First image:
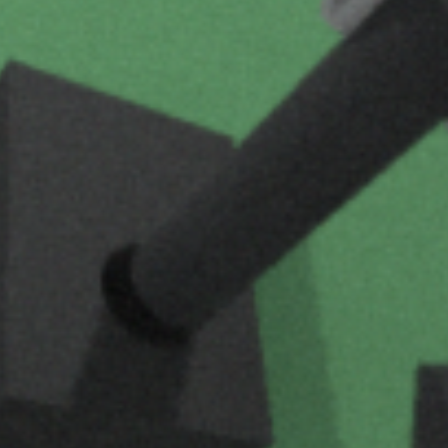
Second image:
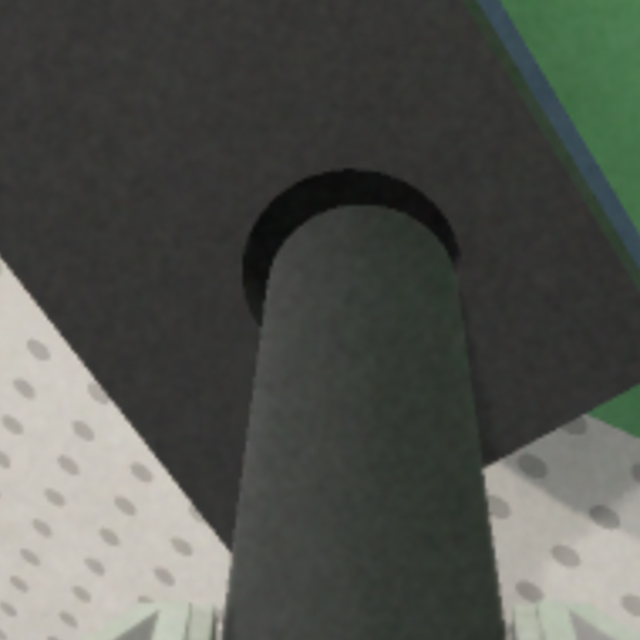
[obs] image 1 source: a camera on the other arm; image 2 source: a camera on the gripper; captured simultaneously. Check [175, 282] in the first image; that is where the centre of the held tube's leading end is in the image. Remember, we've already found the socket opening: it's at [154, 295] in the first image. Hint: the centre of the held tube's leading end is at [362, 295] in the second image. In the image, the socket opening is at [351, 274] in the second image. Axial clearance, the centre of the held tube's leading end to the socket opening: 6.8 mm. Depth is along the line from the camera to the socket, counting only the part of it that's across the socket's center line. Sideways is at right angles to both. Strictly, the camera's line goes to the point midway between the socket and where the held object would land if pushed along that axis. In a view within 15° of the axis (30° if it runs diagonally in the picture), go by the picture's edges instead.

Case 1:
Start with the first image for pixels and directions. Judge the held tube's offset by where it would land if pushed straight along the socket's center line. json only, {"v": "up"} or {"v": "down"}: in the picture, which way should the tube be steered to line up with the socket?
{"v": "up"}
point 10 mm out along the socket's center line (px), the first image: [178, 272]
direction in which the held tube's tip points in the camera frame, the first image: [-0.54, 0.47, 0.70]
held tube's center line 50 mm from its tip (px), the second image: [363, 520]
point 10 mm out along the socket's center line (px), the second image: [351, 308]
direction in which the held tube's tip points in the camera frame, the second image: [0.01, -0.44, 0.90]
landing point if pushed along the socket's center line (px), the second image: [362, 272]
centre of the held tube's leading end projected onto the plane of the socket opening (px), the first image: [159, 298]
